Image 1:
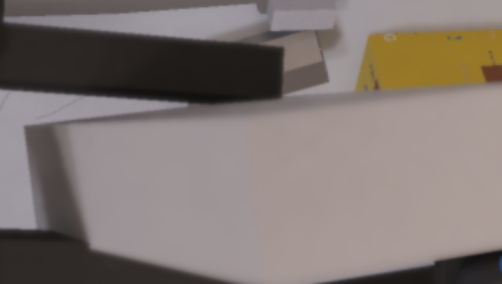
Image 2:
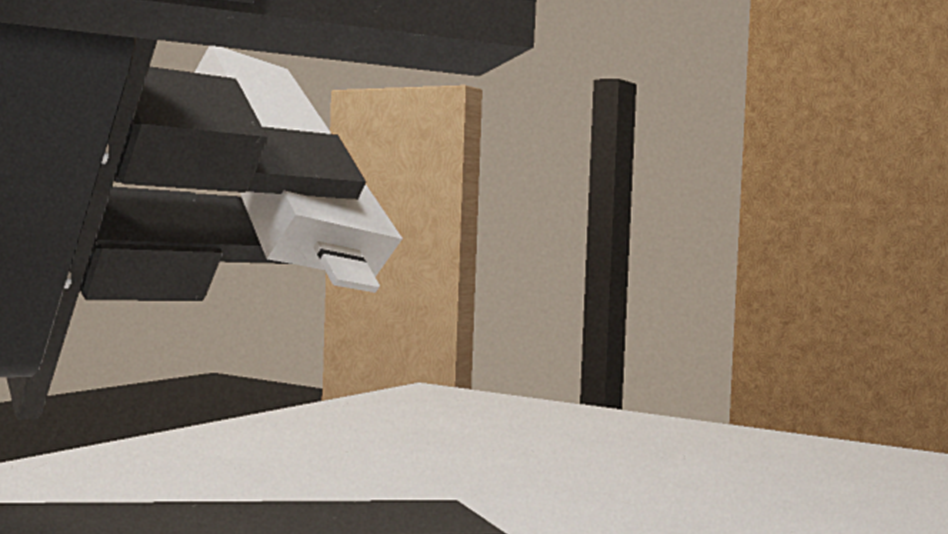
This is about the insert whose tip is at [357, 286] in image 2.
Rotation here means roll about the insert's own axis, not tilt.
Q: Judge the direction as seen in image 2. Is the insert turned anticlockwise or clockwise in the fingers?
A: Clockwise
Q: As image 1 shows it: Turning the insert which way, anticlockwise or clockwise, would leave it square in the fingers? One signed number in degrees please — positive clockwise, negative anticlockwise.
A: 10
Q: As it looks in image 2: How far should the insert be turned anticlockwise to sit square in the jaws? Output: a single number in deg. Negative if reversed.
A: 10
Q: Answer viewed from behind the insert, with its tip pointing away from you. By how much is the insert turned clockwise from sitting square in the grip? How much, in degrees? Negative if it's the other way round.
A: -10
